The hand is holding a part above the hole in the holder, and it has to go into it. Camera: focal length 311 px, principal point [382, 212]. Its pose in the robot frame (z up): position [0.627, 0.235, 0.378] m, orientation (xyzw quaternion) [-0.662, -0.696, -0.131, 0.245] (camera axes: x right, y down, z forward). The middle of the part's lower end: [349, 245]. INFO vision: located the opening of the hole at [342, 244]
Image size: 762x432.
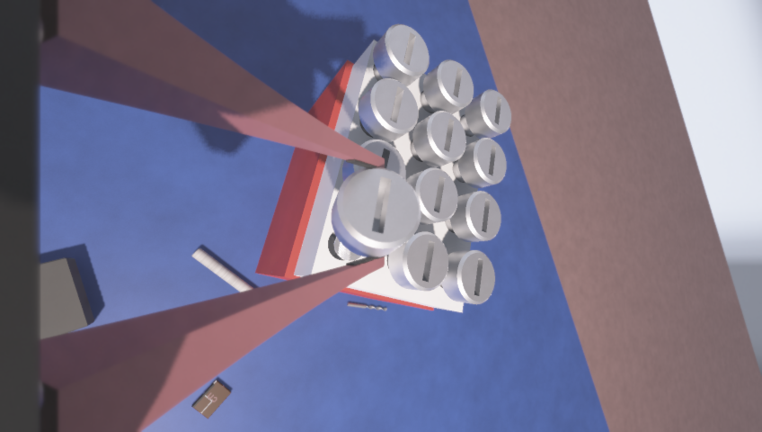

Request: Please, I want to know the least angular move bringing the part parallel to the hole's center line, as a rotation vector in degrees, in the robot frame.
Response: [-13, 12, 0]
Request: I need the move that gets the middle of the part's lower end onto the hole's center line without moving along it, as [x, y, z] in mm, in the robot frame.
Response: [-1.7, 1.7, 0.0]
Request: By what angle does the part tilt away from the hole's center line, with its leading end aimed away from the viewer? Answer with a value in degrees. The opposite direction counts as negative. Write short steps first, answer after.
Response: Leading end at [349, 245]
50 mm back along its center line: [370, 218]
If it were straight, that would be at [393, 240]
The difference has a component of 16.9 px toward the viewer
At about 1.77 px/mm, that's 16.9 / 1.77 = 9.5 mm
Its rear end leans asin(9.5 / 50) = 11° that way, so its leading end points away from the viewer
So: +11
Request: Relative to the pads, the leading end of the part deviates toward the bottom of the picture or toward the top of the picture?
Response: Down
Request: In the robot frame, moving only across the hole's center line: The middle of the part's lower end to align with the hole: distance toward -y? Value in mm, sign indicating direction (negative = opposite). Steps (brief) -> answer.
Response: Move toward the bottom of the picture ≈ -1.4 mm, along [0.99, 0.15, 0.00]
Move away from the viewer ≈ 2.0 mm, along [-0.15, 0.99, 0.00]
y: -1.4 × 0.15 + 2.0 × 0.99 = 1.8 mm
So: -1.8
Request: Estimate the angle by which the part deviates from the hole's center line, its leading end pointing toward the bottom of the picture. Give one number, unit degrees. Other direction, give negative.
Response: +14
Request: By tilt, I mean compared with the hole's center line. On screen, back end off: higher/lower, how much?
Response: Higher, 14°
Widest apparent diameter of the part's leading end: 29 px
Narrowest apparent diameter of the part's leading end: 28 px
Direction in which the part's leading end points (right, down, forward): [-0.30, 0.35, 0.89]
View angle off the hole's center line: 24°
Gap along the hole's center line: 14.3 mm
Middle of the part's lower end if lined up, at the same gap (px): [352, 243]
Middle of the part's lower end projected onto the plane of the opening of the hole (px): [340, 246]
